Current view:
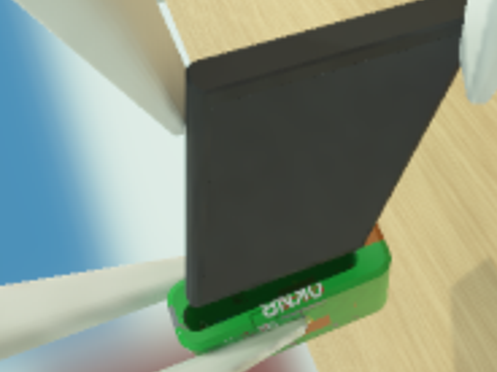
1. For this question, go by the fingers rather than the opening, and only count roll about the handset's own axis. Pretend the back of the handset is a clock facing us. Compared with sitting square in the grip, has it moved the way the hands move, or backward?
It has moved backward, 17°.

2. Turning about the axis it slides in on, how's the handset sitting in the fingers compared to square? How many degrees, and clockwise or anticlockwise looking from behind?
17 degrees anticlockwise

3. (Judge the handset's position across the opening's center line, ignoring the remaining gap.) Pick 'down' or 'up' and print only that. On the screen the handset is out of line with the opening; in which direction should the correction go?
down

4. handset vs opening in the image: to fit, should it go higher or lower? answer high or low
low

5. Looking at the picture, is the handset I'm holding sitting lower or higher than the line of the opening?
higher

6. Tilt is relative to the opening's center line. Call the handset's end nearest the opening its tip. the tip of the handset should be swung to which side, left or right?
right

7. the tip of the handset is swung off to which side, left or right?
left

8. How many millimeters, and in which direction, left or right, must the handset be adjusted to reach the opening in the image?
4.3 mm, left

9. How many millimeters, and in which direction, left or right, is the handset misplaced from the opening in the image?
4.3 mm, right

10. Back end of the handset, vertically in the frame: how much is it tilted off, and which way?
5°, up

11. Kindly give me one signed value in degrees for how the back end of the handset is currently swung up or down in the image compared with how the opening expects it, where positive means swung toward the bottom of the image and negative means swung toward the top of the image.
-5°
